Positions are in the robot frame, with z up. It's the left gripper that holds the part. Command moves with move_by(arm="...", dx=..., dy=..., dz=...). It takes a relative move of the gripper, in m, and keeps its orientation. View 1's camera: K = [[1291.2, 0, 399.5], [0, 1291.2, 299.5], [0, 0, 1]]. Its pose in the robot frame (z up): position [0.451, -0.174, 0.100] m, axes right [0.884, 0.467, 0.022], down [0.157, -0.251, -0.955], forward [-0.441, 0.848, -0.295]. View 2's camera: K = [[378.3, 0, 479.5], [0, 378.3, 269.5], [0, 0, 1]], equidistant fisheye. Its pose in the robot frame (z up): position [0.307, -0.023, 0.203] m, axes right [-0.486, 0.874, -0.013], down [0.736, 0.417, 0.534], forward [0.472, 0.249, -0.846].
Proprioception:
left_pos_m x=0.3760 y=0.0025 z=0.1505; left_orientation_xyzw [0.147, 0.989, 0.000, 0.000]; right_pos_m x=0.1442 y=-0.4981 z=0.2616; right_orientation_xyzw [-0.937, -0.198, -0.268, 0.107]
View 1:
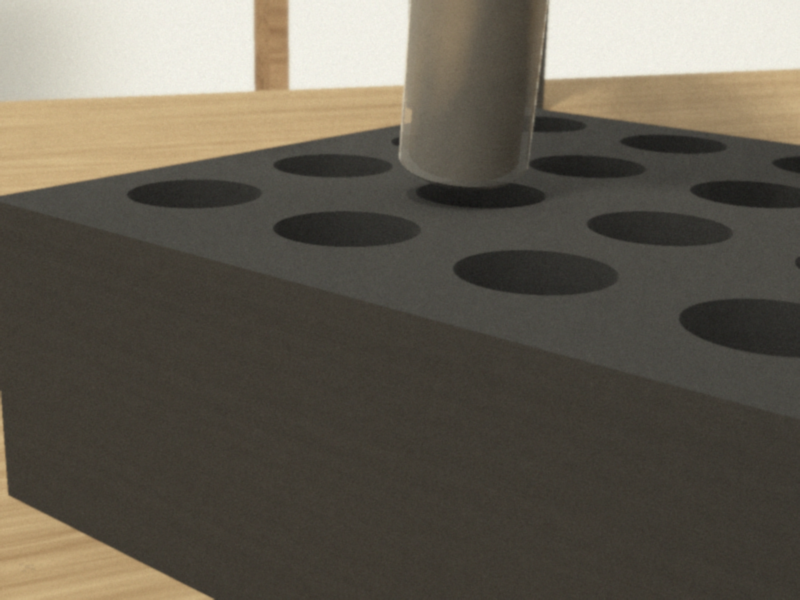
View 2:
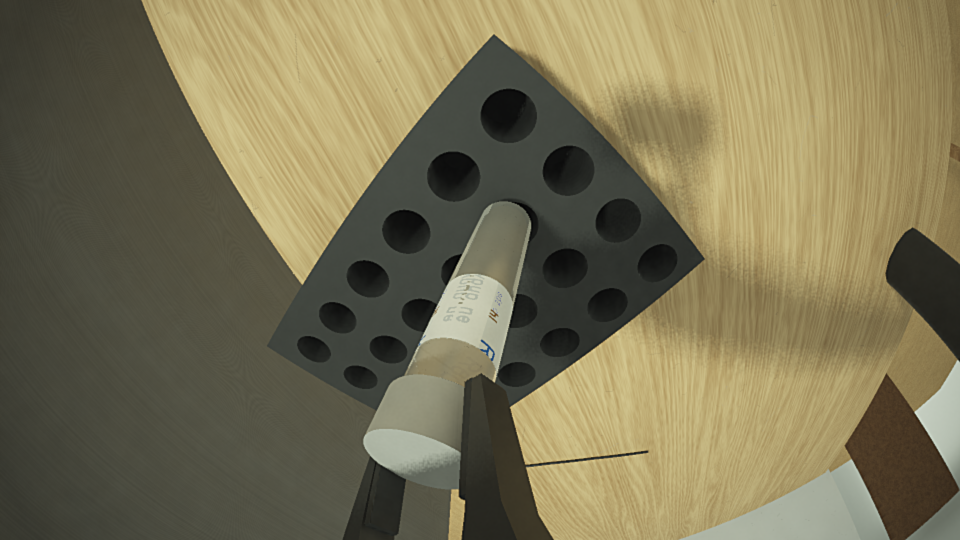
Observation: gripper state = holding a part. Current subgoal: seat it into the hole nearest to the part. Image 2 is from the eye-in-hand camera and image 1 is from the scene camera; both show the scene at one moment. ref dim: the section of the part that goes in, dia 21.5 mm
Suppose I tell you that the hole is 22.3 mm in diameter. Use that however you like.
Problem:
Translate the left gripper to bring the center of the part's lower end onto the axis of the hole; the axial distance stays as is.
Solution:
move_by(arm="left", dx=0.0012, dy=0.0050, dz=0.0000)

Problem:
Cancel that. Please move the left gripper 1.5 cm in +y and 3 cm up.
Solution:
move_by(arm="left", dx=0.0000, dy=0.0150, dz=0.0300)
